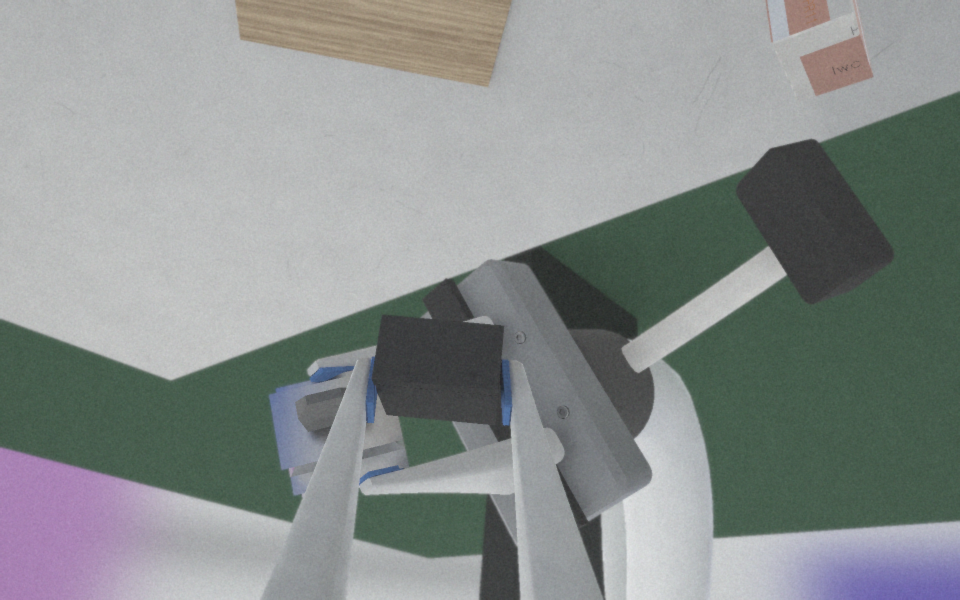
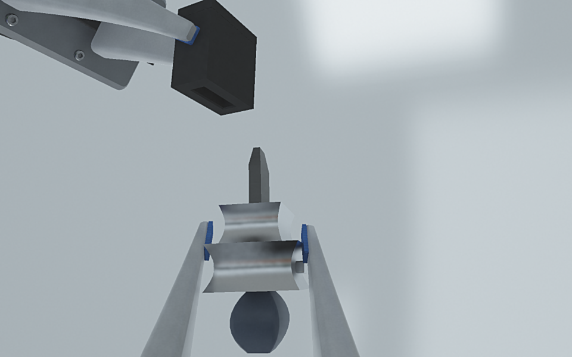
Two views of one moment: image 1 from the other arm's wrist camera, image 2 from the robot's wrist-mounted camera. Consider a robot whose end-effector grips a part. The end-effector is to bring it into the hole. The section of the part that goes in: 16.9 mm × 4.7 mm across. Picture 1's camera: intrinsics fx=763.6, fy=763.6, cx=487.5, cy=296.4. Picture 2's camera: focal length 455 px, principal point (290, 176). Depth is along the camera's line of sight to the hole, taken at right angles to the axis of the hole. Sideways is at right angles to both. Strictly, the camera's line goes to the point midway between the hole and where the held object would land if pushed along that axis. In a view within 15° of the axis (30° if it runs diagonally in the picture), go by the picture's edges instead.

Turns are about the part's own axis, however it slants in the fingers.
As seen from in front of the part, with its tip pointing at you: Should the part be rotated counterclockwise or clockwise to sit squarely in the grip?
counterclockwise
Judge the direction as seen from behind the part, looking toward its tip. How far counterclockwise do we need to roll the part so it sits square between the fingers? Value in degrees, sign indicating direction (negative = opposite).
-12.7
